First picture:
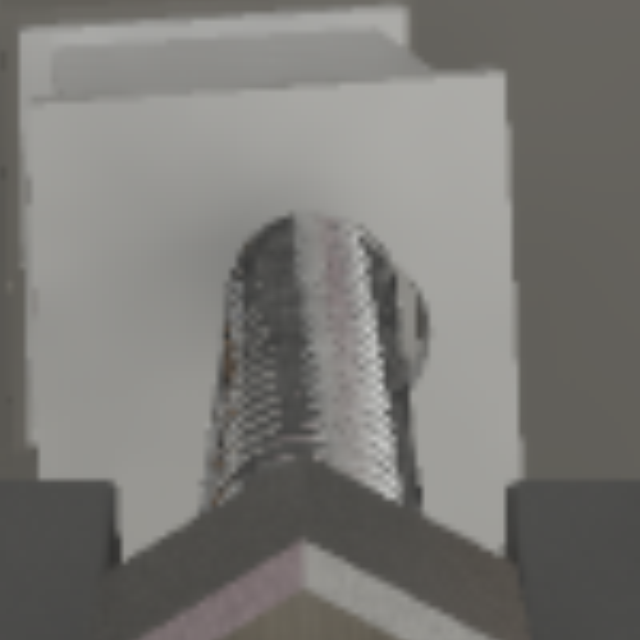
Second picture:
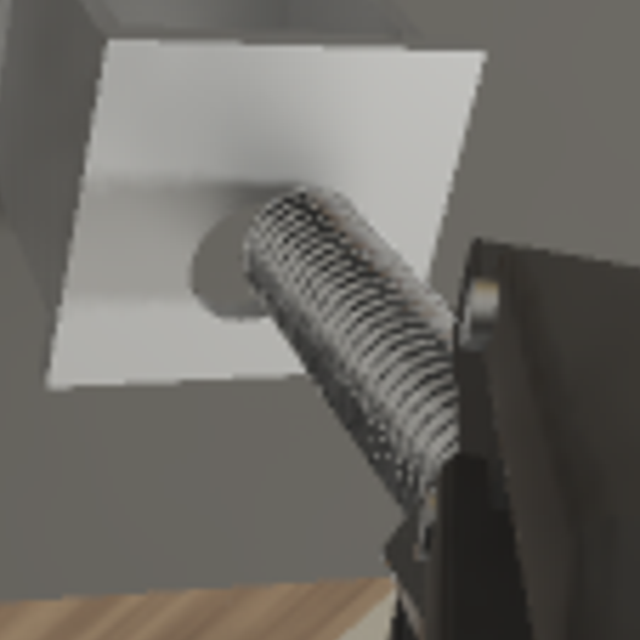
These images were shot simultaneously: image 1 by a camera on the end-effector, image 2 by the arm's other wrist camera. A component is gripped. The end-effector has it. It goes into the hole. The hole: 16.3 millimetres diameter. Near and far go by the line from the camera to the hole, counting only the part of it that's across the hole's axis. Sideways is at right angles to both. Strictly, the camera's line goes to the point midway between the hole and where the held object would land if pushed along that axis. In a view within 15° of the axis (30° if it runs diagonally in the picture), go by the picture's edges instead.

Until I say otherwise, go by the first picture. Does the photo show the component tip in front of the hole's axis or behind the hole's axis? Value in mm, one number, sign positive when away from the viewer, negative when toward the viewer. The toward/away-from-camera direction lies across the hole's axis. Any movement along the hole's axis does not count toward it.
-6
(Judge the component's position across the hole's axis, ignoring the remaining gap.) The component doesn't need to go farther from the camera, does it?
Yes, it does.
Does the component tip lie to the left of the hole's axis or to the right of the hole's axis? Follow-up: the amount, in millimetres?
1 mm left
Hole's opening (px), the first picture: (345, 337)
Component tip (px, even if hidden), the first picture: (311, 293)
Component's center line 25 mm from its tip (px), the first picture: (311, 404)
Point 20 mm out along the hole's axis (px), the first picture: (387, 407)
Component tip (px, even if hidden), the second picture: (304, 247)
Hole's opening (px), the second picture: (255, 263)
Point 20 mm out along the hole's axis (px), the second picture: (314, 360)
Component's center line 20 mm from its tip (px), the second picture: (359, 317)
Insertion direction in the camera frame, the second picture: [-0.39, -0.44, 0.81]
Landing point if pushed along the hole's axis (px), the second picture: (298, 238)
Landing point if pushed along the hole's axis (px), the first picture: (308, 288)
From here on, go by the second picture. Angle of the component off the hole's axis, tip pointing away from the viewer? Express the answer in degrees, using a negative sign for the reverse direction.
10
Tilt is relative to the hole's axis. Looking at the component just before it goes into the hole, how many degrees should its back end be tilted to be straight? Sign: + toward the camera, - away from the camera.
-10°
